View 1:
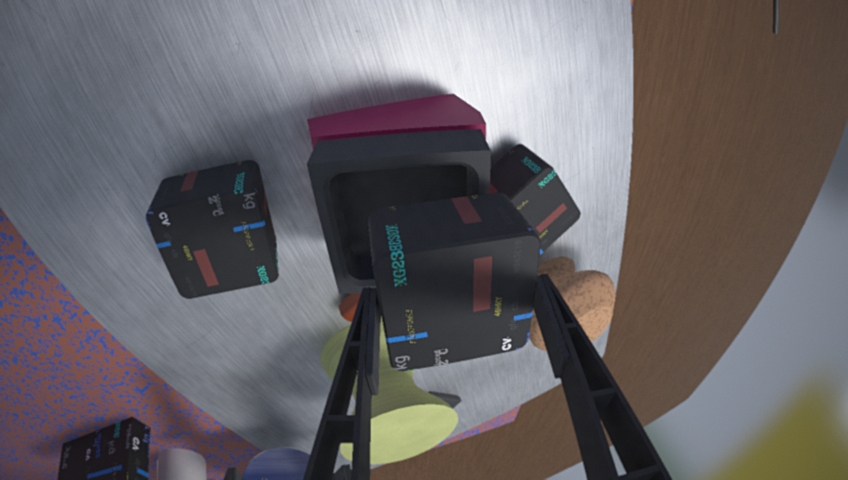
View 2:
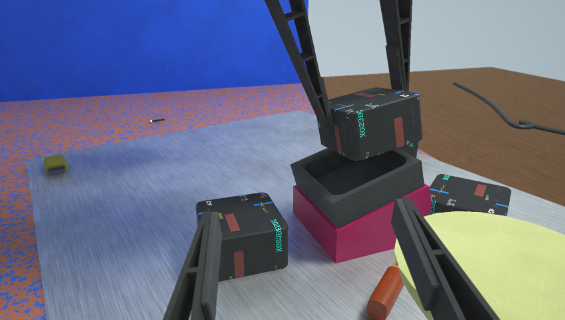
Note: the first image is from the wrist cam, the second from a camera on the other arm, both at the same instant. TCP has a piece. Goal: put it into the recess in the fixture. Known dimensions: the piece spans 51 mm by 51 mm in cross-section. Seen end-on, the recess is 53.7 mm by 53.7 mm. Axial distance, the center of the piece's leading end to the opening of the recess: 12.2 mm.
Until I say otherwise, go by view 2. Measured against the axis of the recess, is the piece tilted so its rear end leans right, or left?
right
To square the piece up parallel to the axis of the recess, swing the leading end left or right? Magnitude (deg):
4° right
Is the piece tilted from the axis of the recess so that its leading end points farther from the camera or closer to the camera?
closer
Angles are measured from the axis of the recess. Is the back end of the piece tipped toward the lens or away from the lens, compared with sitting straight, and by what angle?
Away from the lens, 9°
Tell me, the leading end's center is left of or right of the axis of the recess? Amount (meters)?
0.015 m right
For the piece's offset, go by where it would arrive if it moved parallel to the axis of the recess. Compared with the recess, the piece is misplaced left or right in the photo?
Right
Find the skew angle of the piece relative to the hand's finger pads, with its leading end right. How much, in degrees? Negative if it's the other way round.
-7
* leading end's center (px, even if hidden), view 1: (442, 259)
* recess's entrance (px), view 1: (405, 230)
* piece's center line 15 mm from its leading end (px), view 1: (451, 283)
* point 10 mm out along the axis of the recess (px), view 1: (405, 246)
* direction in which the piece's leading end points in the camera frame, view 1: [-0.17, -0.50, 0.85]
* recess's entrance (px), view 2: (350, 162)
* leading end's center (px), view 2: (369, 142)
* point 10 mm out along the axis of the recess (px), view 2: (347, 150)
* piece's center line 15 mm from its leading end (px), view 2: (366, 120)
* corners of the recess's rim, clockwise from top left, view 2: (300, 164), (362, 136), (407, 161), (335, 195)
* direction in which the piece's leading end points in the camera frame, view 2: [0.19, 0.93, 0.32]
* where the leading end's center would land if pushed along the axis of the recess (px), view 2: (372, 157)
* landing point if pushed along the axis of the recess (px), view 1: (440, 239)
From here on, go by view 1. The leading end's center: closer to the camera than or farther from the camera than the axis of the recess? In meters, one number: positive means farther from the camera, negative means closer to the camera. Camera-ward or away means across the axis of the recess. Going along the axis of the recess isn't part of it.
0.006
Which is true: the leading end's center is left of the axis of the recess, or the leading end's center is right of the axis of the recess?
right
